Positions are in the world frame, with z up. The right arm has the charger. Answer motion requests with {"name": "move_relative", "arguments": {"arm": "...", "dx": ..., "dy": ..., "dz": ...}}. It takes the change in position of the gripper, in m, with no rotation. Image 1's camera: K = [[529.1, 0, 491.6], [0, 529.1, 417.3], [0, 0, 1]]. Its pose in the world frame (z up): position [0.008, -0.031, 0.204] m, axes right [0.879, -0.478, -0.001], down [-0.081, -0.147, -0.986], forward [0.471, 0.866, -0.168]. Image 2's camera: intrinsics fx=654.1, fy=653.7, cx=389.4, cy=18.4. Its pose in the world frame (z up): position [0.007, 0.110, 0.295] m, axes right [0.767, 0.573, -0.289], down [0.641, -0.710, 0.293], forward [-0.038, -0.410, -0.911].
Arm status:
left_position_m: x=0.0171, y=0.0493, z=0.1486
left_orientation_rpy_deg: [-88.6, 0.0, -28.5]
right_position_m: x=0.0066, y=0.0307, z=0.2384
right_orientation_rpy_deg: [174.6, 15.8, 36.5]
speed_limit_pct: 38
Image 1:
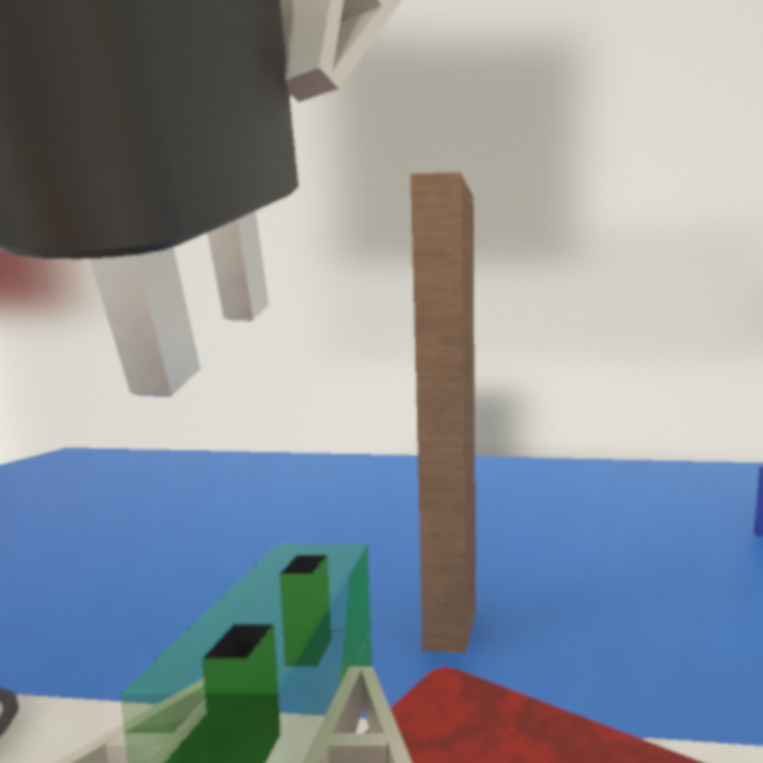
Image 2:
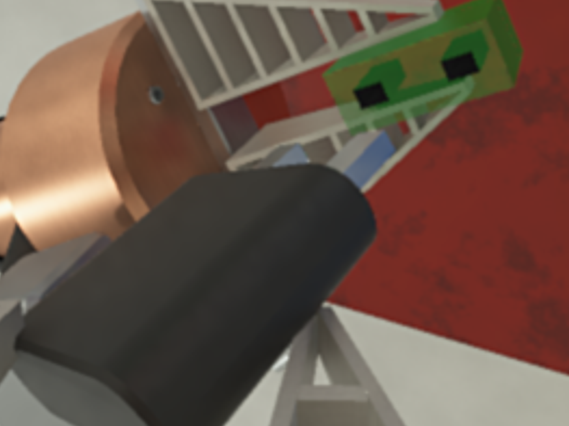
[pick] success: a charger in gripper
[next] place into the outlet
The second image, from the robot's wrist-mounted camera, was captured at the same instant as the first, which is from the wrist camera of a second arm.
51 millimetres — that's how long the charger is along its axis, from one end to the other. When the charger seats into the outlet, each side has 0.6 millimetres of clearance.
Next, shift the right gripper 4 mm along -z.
{"name": "move_relative", "arguments": {"arm": "right", "dx": 0.0000, "dy": 0.0000, "dz": -0.0040}}
